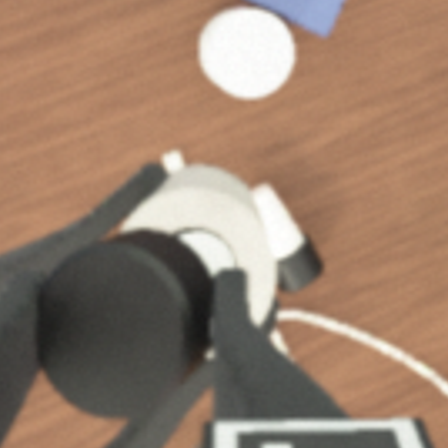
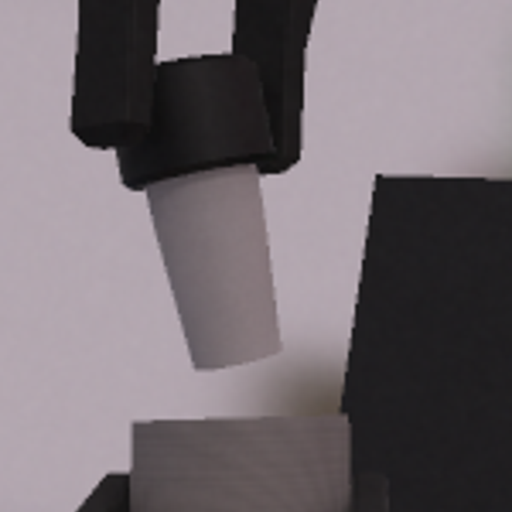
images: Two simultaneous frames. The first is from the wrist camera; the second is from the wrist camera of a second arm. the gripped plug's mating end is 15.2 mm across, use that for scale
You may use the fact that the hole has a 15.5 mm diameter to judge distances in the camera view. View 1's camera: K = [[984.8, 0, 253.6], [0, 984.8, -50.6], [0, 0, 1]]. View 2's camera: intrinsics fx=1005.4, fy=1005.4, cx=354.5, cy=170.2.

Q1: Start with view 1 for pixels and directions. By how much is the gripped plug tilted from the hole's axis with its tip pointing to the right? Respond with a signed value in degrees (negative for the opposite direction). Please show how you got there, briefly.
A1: Tip at (199, 270)
30 mm back along its center line: (136, 312)
If it were straight, that would be at (195, 316)
The difference has a component of 58.5 px to the left
At about 7.53 px/mm, that's 58.5 / 7.53 = 7.8 mm
Its tail end leans asin(7.8 / 30) = 15° that way, so its tip points to the right
So: 15
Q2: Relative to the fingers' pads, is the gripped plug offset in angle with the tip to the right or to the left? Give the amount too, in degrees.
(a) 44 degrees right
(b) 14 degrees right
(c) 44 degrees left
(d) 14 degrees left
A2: b
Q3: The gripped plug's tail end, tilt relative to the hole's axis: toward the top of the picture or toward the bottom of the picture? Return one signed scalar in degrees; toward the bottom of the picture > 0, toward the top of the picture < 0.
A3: 0
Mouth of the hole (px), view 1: (192, 273)
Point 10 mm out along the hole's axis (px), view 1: (191, 286)
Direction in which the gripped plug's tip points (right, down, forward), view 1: [0.22, 0.13, 0.97]
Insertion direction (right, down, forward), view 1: [-0.04, 0.12, 0.99]
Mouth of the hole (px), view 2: (241, 418)
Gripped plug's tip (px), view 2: (238, 359)
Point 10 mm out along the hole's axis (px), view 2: (241, 341)
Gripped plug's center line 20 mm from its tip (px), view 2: (209, 215)
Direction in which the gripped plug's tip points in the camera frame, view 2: [0.21, 0.98, -0.04]
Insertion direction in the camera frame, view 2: [0.03, 0.97, -0.24]
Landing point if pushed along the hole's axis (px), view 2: (238, 418)
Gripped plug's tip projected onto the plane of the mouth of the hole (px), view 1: (200, 261)
